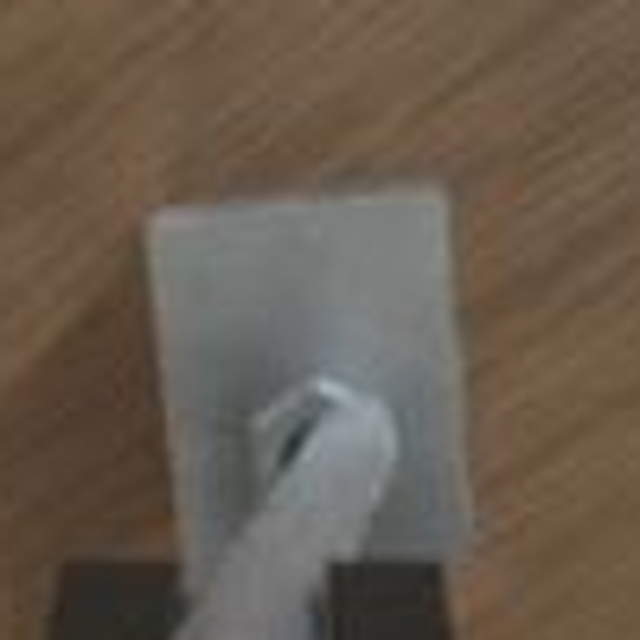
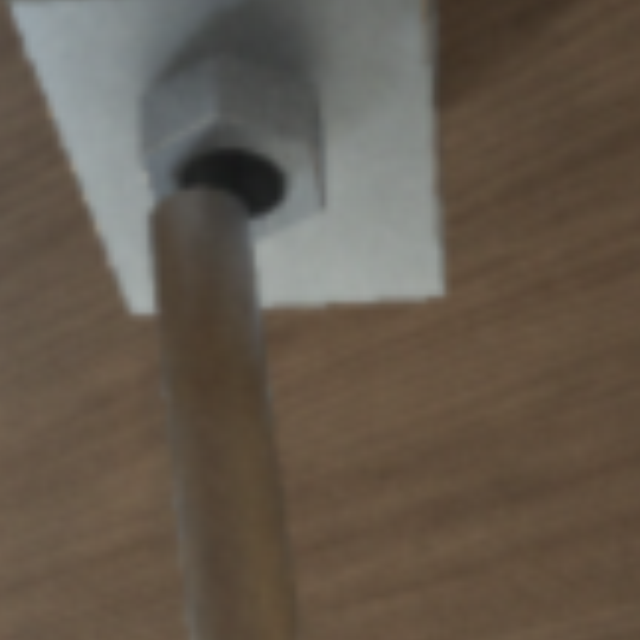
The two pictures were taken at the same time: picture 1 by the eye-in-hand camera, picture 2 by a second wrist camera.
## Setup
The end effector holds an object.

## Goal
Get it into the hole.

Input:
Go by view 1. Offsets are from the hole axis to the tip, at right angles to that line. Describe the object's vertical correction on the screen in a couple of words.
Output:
Move it down
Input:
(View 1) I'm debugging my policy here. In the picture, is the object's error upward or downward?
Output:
Upward
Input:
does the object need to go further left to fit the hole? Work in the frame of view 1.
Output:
yes
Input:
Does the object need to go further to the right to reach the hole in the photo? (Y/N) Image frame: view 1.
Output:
N
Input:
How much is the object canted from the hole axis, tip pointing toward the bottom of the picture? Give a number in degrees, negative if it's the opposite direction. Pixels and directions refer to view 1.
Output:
0
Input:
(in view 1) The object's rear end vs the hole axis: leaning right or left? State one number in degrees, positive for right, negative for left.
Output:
-7
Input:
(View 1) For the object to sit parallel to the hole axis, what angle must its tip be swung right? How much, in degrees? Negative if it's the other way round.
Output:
-7
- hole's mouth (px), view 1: (324, 461)
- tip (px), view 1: (354, 442)
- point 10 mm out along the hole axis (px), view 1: (324, 477)
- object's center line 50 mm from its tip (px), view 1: (307, 532)
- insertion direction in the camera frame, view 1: [0.00, -0.24, 0.97]
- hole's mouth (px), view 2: (234, 185)
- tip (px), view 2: (198, 221)
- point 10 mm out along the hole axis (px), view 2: (232, 265)
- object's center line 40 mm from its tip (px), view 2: (236, 554)
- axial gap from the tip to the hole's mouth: 2.2 mm
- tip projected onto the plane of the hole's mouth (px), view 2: (199, 204)
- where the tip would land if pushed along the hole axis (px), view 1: (354, 439)
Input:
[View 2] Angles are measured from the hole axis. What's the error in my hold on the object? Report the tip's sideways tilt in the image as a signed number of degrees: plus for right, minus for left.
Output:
-7°
